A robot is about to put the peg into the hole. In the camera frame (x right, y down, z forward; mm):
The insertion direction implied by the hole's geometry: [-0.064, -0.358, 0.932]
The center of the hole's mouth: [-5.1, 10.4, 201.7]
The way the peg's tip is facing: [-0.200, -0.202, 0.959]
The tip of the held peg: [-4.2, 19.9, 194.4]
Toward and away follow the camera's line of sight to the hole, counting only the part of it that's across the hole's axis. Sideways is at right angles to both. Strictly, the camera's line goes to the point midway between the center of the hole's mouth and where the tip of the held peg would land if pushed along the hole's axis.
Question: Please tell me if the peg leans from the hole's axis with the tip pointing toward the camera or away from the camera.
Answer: away
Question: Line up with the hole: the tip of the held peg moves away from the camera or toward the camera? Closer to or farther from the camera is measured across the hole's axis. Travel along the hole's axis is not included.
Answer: toward
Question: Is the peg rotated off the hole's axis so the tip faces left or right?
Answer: left
